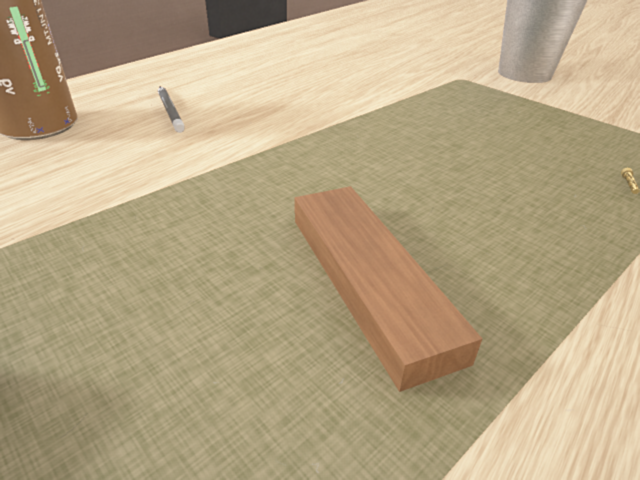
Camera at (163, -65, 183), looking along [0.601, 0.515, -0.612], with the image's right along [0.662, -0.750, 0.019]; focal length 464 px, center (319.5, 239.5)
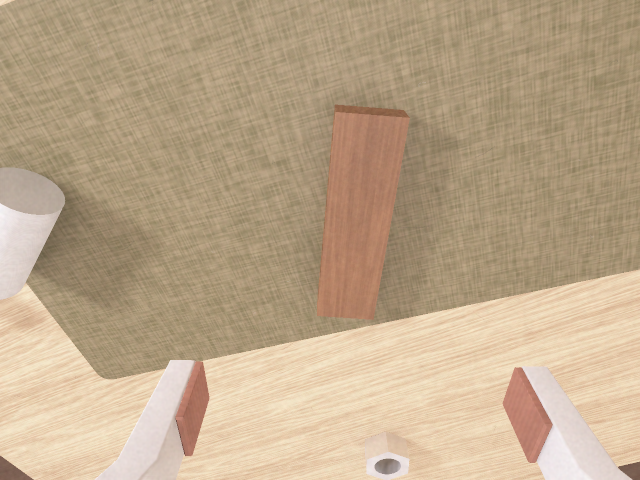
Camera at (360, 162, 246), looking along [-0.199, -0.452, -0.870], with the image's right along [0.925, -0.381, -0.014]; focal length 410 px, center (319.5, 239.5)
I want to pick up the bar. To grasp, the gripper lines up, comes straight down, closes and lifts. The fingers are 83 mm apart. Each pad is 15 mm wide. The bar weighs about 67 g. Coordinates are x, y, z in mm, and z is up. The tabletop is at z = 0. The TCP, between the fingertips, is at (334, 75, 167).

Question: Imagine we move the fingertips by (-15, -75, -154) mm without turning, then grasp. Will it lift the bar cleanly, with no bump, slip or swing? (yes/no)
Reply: yes
